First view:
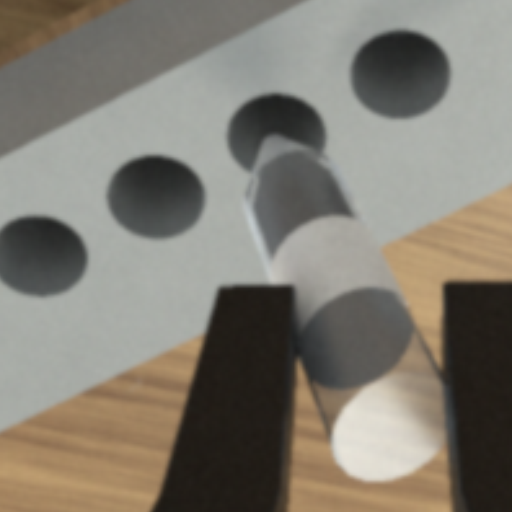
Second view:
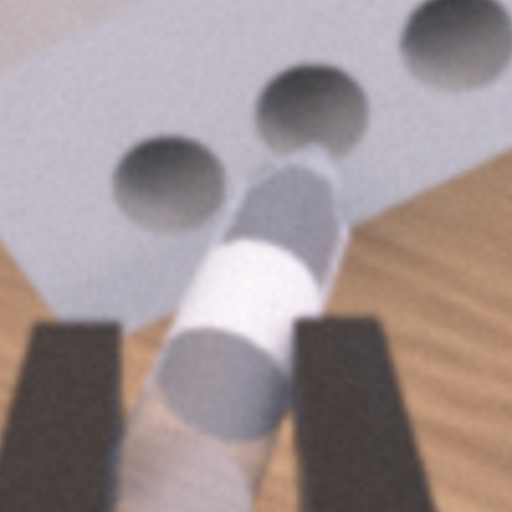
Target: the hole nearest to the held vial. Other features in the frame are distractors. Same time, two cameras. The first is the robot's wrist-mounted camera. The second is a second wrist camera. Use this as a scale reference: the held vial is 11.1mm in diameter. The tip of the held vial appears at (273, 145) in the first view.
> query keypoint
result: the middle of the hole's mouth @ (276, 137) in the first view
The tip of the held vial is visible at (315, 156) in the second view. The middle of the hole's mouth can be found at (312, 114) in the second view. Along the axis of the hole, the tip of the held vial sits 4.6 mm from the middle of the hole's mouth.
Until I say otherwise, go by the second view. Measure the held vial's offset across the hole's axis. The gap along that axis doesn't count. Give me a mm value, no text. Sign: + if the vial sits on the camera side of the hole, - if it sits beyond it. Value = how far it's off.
-1.9
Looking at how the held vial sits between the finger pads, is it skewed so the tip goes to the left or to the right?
Right
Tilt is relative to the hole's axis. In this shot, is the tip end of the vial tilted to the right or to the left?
It's tilted to the right.
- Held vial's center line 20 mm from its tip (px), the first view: (318, 251)
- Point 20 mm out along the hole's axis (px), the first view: (264, 244)
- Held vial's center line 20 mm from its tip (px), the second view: (264, 281)
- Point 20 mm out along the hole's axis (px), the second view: (327, 234)
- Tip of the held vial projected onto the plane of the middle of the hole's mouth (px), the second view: (312, 130)
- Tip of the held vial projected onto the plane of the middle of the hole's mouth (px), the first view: (275, 123)
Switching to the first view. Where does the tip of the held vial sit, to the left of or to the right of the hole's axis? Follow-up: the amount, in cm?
0.03 cm left
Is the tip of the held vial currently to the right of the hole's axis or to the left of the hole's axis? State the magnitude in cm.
0.03 cm left
